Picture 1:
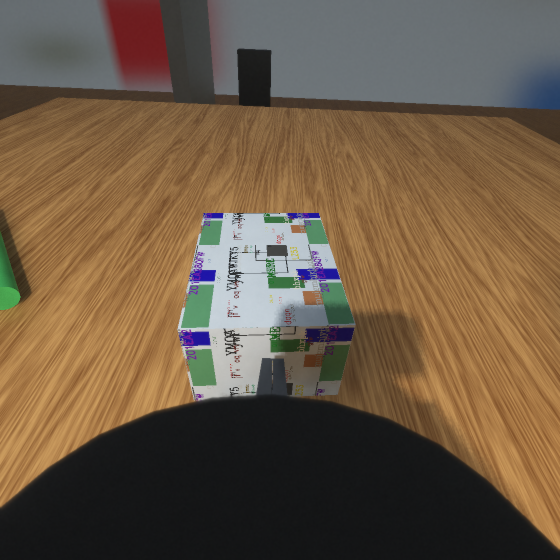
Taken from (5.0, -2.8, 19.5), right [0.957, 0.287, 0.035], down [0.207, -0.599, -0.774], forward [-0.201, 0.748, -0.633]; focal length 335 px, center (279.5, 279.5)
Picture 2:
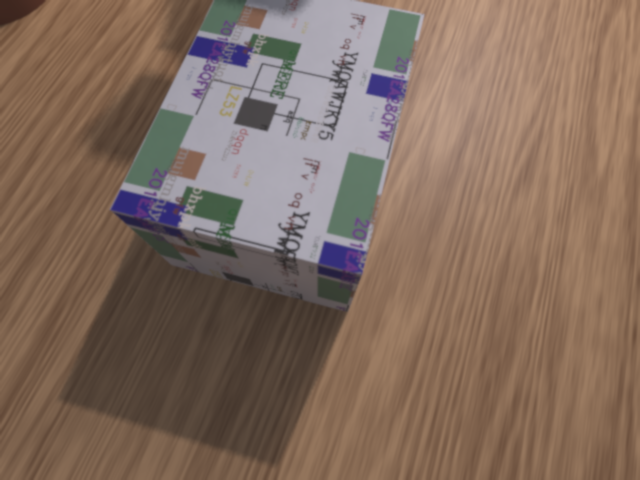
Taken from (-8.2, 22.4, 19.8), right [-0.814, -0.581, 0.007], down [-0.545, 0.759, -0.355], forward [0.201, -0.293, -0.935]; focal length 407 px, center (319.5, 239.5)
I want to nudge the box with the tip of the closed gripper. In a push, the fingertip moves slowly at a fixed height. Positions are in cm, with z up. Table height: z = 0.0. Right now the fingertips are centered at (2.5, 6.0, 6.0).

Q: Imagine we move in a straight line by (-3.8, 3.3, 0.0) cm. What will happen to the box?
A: It slides, and turns clockwise by about 10° (seen from above).

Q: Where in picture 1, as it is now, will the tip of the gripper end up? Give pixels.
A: (226, 312)

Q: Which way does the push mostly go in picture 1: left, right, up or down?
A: up

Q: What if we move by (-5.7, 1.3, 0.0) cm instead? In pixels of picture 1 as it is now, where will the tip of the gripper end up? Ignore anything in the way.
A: (177, 330)

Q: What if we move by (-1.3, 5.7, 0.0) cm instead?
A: (280, 295)

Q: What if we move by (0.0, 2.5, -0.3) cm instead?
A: (285, 343)

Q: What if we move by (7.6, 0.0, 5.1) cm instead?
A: (496, 349)

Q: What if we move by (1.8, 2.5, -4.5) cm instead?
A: (312, 396)

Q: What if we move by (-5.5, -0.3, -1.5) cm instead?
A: (169, 373)

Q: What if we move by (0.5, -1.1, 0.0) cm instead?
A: (274, 403)
